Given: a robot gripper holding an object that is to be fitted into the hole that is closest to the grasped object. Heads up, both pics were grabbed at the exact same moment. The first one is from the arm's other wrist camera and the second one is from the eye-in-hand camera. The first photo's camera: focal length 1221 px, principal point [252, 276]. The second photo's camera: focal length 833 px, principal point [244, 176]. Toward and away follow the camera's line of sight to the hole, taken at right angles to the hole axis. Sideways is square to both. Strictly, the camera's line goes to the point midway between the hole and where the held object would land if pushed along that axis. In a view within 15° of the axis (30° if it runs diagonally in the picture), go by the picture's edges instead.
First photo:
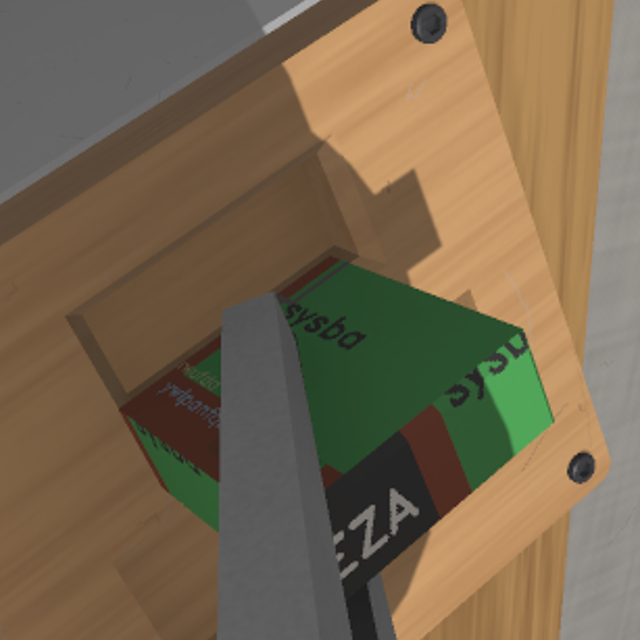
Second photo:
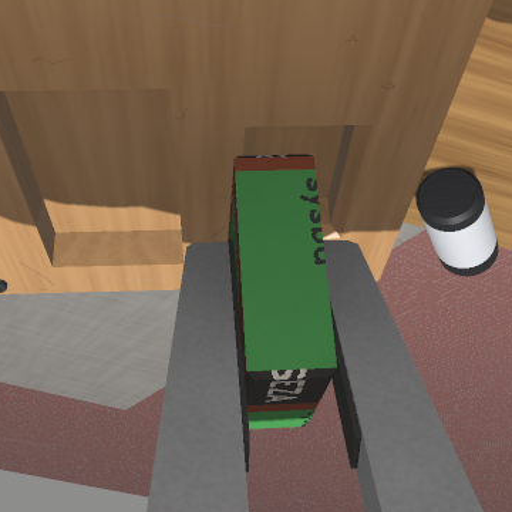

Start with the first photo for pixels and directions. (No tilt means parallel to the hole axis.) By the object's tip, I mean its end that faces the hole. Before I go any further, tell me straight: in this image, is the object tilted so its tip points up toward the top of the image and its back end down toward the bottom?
No
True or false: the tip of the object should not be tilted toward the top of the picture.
False
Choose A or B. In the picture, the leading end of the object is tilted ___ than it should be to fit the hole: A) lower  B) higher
A
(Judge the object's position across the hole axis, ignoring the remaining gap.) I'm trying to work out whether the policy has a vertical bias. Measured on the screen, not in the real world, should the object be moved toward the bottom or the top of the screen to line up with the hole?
Top
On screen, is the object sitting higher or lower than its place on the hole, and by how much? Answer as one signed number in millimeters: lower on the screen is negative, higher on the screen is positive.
-7.1 mm
